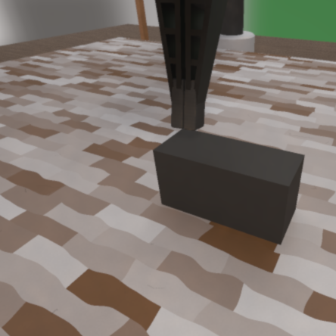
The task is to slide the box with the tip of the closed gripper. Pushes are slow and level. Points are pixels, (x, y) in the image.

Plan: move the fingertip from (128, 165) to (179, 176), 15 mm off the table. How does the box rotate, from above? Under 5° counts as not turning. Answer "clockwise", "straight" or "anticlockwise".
straight
